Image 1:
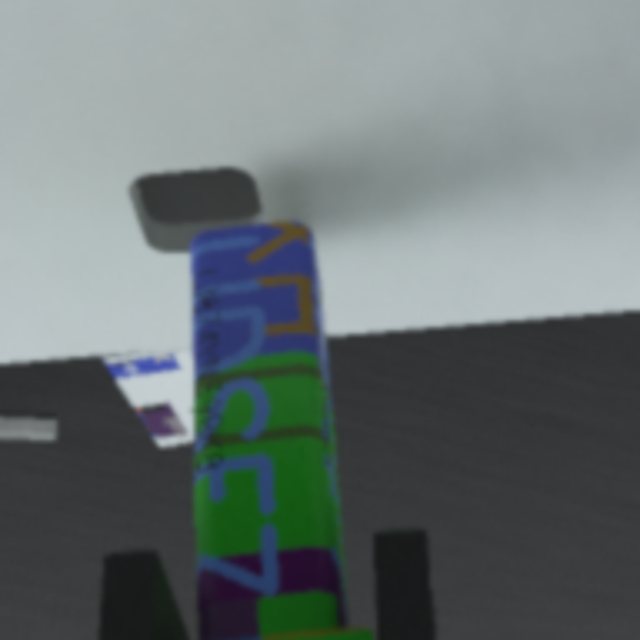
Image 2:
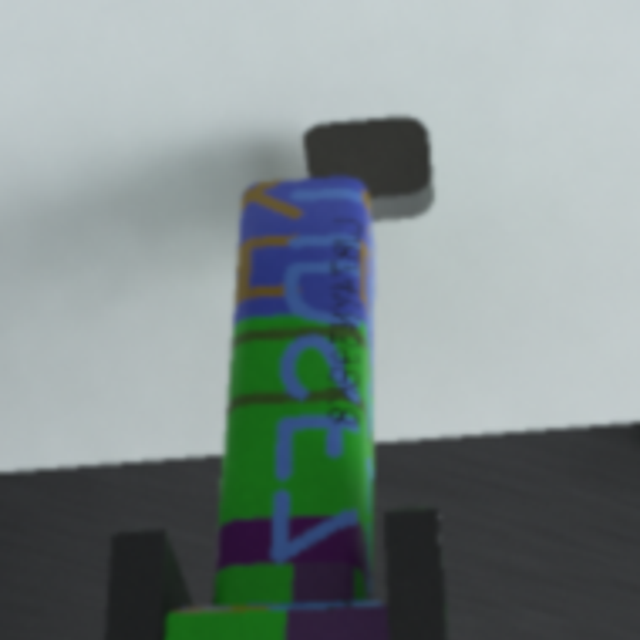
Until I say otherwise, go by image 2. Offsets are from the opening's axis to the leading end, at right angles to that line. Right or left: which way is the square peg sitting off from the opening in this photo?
left

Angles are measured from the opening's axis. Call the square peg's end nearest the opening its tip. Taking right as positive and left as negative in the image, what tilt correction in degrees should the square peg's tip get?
-2°

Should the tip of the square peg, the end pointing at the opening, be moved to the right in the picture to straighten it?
No

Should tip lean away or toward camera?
away
